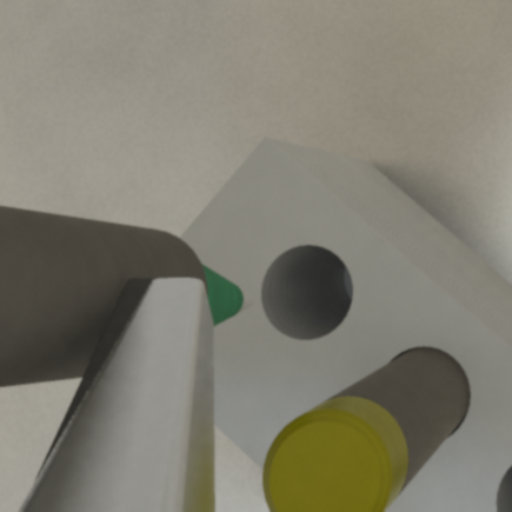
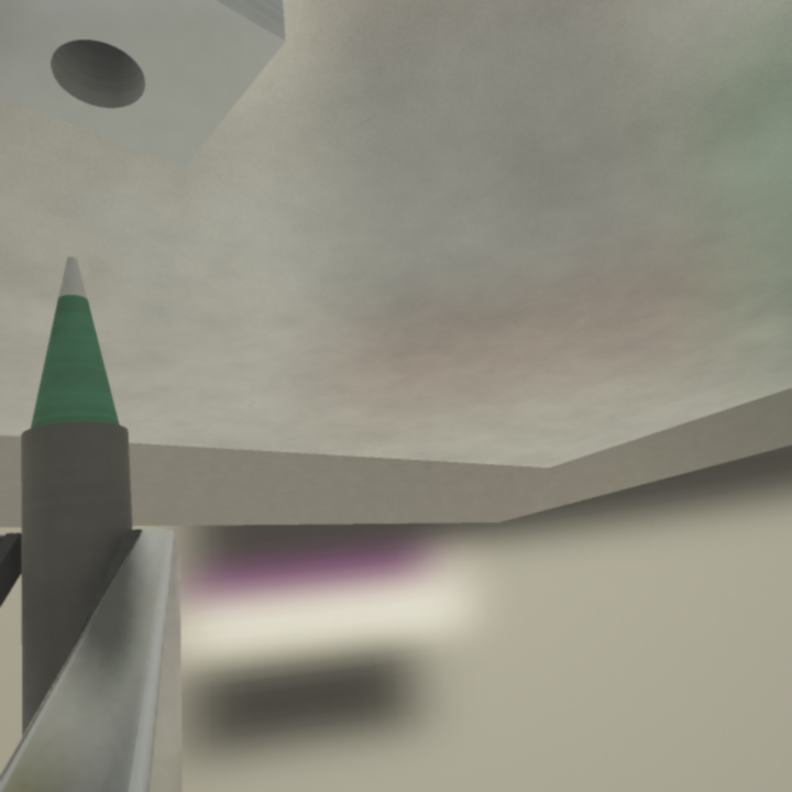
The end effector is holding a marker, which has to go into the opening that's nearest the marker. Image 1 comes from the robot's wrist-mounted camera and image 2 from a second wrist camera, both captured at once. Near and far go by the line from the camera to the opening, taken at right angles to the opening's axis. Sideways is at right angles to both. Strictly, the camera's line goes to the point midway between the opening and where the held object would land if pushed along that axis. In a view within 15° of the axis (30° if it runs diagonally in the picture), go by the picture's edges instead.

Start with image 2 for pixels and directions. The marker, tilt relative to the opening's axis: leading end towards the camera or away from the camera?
Towards
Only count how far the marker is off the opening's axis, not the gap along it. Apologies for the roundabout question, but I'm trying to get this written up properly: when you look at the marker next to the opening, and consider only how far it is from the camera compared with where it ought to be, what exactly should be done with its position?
Move it closer to the camera
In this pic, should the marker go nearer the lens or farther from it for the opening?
Nearer
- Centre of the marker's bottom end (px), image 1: (249,300)
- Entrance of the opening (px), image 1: (307,292)
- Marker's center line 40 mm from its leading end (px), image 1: (39,297)
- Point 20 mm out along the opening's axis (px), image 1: (257,303)
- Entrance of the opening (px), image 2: (99,75)
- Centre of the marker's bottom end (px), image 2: (72,258)
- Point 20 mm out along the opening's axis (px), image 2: (93,186)
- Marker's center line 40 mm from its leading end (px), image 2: (79,556)
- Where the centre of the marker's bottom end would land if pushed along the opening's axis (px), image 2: (82,82)
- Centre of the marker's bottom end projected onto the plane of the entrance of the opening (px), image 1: (327,284)
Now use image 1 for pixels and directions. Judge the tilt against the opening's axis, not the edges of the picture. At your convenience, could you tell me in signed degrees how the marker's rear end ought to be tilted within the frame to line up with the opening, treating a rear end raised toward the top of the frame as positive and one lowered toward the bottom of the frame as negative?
-5°
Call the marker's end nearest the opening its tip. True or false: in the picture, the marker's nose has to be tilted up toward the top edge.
True
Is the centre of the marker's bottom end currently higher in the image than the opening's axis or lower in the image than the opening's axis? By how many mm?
Higher, 0.5 mm
